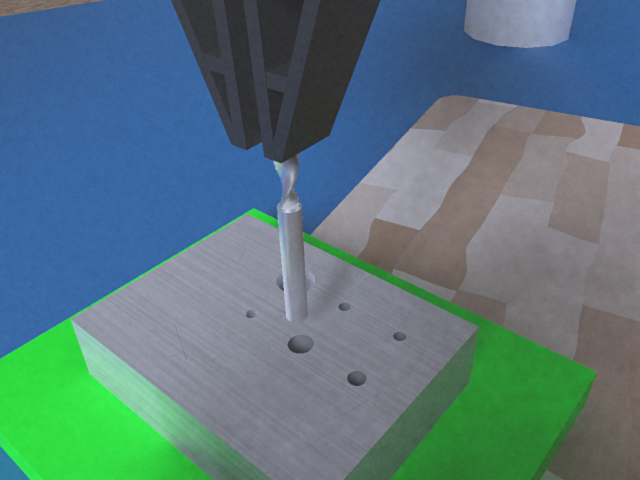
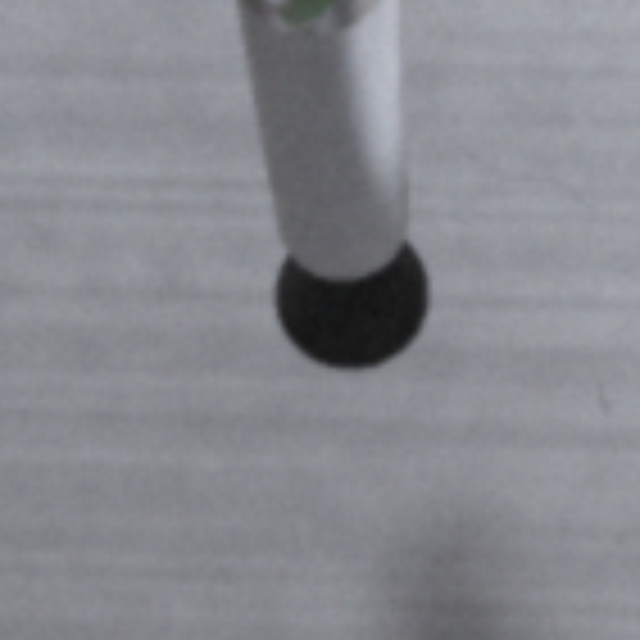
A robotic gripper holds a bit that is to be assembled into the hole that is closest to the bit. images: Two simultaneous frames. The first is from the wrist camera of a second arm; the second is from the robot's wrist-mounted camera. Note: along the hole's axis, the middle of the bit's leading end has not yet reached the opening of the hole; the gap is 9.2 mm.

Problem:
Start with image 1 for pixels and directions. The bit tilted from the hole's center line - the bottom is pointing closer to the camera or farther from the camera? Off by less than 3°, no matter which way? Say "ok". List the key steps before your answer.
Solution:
If it were straight, the bit would be seen about 47° from end-on
It's seen about 47° from end-on
Its top leans 47 - 47 = 0°
Answer: ok
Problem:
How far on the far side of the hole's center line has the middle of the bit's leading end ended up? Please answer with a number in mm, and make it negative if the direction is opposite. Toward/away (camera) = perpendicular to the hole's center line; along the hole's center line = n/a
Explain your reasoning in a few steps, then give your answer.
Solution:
Image 1: bottom at x=297, y=316, hole at x=300, y=344
Image 2: bottom at x=343, y=218, hole at x=352, y=294
Let g be the gap along the axis, d the offset away from image 1's camera, and s the offset to the right in image 1
s ≈ -0.4 mm
In image 1 it looks 6.1 mm out along the axis: 0.7 g + 0.71 d = 6.1
In image 2 it looks 2.8 mm out along the axis: 0.24 g - 0.8 d - 0.54 s = 2.8
Solving: g = 9.2 mm, d = -0.5 mm
Answer: -0.5
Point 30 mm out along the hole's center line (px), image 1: x=294, y=240
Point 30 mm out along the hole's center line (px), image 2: x=318, y=67
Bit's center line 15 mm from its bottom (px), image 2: x=329, y=100
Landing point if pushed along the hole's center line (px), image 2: x=352, y=279
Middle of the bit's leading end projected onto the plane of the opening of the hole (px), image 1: x=298, y=345
